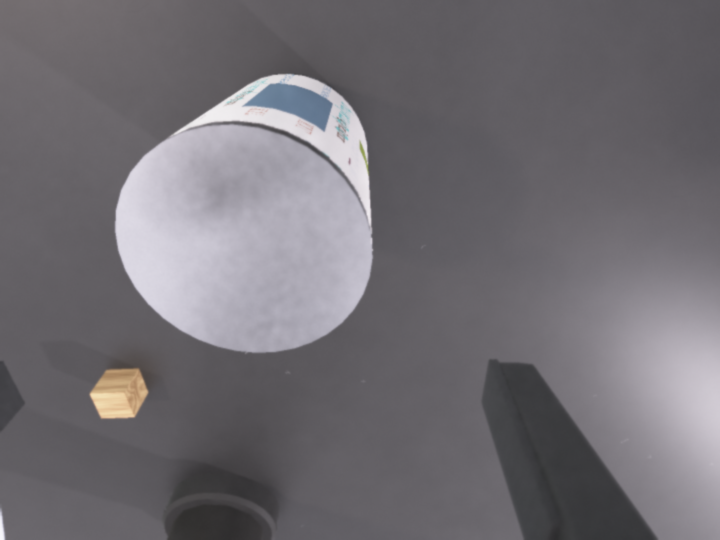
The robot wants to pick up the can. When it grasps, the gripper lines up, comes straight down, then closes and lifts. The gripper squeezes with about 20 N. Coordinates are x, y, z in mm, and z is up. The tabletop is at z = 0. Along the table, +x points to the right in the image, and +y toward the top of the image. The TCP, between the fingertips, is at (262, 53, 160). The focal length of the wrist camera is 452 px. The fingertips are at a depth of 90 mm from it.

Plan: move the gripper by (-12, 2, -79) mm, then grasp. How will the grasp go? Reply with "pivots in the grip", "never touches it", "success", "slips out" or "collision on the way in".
success
